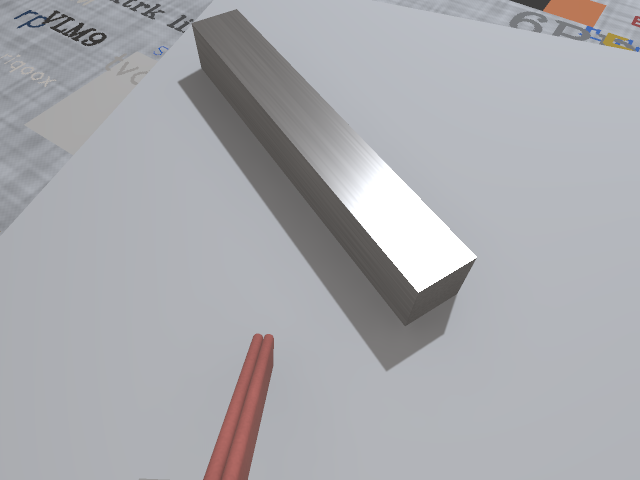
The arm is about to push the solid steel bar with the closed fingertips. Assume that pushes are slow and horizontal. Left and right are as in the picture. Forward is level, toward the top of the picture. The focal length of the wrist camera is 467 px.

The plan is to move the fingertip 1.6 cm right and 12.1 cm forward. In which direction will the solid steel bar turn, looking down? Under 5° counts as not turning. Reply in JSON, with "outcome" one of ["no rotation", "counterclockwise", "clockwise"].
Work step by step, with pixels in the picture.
The push goes from (263, 351) to (312, 114).
In the picture, it goes mostly up.
The center of mass is at (306, 140). Projected to the push's height, it's at (306, 147).
The push's line passes through the center of mass.
Pushing up, through the center of mass, slides it with almost no turn.
Answer: {"outcome": "no rotation"}
